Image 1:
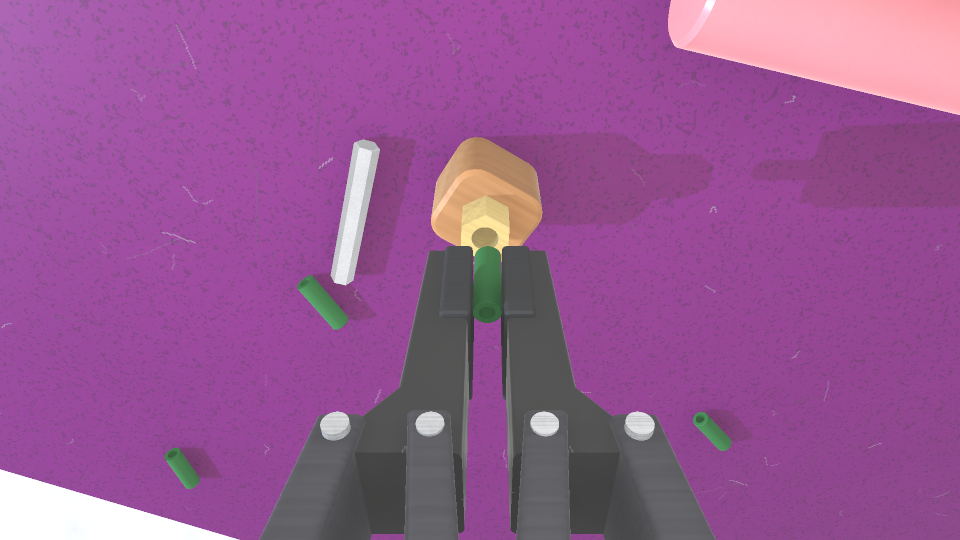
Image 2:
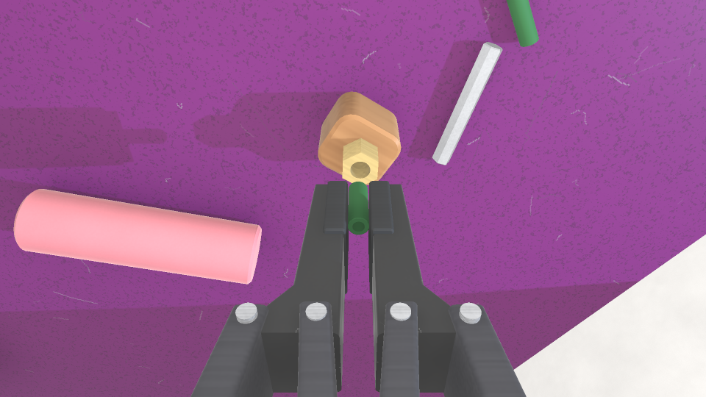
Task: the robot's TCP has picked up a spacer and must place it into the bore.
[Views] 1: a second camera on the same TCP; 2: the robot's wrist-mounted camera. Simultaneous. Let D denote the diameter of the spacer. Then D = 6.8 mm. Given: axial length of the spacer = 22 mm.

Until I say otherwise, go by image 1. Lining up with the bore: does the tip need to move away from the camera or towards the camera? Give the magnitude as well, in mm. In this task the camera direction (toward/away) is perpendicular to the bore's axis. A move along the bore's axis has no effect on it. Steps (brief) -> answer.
Image 1: tip at [487, 256], bore at [485, 238]
Image 2: tip at [358, 189], bore at [360, 170]
Let g be the gap along the axis, d the offset away from image 1's camera, and s the offset to the right in image 1
s ≈ 0.8 mm
In image 1 it looks 4.7 mm out along the axis: 0.55 g + 0.83 d = 4.7
In image 2 it looks 6.9 mm out along the axis: 0.54 g - 0.84 d - 0.01 s = 6.9
Solving: g = 10.6 mm, d = -1.4 mm
Final answer: Away, 1.4 mm
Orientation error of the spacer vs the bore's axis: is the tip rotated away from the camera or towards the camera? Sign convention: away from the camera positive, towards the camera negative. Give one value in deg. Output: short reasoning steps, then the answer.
Tip at [487, 256]
20 mm back along its center line: [487, 308]
If it were straight, that would be at [488, 305]
The difference has a component of 2.7 px away from the camera
At about 3.29 px/mm, that's 2.7 / 3.29 = 0.8 mm
Its back end leans asin(0.8 / 20) = 2° that way, so its tip points towards the camera
Final answer: -2
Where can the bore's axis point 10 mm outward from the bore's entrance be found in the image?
[484, 259]
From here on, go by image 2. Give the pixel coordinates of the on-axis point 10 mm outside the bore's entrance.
[360, 185]
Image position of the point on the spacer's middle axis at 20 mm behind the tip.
[358, 223]
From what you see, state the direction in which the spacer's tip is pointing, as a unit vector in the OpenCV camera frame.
[-0.01, -0.56, 0.83]
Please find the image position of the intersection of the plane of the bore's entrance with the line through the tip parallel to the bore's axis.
[358, 173]
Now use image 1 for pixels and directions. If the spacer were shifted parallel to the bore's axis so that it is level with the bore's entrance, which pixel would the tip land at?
[487, 234]
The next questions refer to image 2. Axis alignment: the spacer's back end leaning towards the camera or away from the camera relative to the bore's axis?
Towards
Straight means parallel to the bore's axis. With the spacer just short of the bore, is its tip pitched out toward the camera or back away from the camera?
Back away from the camera
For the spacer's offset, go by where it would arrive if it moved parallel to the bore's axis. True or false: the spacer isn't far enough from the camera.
False
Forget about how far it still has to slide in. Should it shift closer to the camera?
Yes
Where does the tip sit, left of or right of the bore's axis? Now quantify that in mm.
Left, 0.8 mm
